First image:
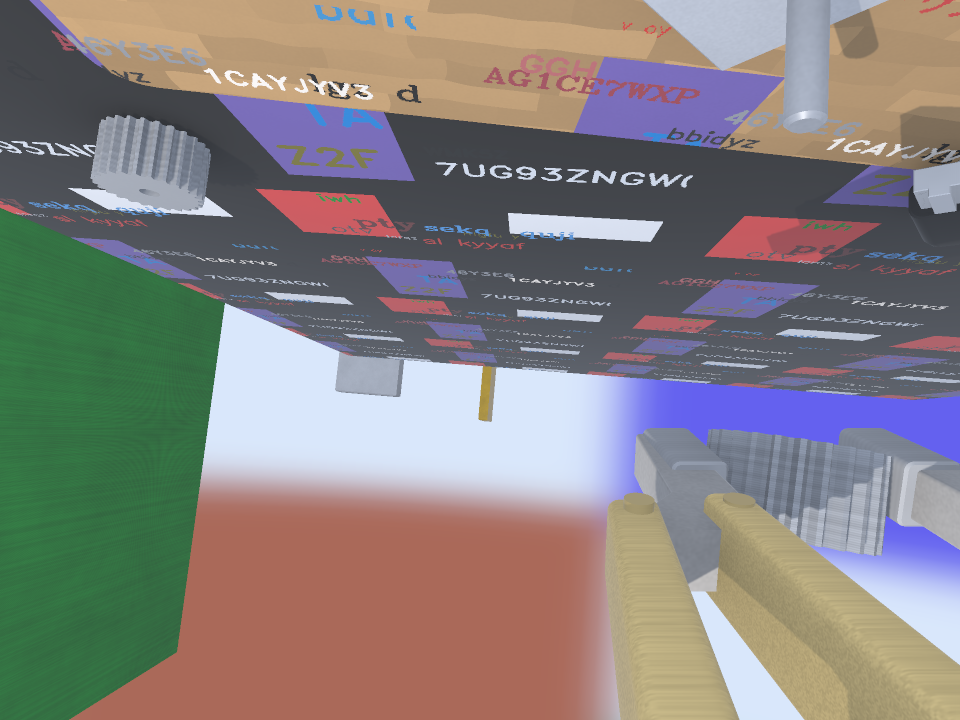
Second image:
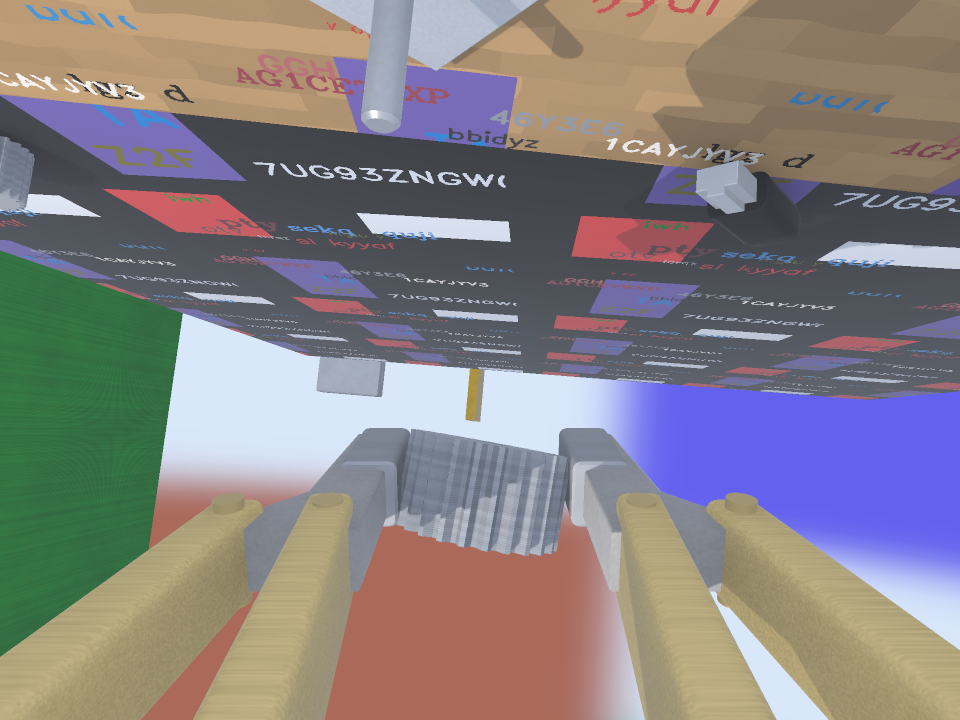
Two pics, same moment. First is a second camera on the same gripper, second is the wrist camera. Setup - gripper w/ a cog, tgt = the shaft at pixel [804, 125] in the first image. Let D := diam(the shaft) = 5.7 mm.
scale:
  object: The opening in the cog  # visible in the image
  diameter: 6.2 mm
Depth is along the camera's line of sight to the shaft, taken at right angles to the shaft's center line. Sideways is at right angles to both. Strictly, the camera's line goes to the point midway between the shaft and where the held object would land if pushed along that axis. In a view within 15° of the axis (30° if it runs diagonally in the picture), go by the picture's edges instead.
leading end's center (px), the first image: [794, 443]
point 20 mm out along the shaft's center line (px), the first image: [800, 259]
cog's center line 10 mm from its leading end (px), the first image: [788, 492]
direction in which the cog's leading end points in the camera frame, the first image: [0.18, -0.98, 0.11]
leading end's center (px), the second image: [491, 443]
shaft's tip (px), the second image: [380, 125]
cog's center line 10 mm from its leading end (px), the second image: [482, 492]
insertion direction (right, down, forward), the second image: [0.09, -0.99, 0.11]
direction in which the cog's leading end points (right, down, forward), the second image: [0.18, -0.98, 0.11]
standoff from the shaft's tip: 45 mm
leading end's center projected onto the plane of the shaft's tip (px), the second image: [509, 229]
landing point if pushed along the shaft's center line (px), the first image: [800, 229]

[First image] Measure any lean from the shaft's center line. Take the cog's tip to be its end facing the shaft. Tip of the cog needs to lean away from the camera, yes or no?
No

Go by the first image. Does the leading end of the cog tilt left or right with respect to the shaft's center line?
right

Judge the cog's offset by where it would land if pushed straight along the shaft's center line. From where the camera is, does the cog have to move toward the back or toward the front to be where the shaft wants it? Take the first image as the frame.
front

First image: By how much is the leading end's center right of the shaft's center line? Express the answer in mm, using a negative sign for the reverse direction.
0

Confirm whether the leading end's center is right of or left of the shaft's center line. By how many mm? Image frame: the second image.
24 mm right
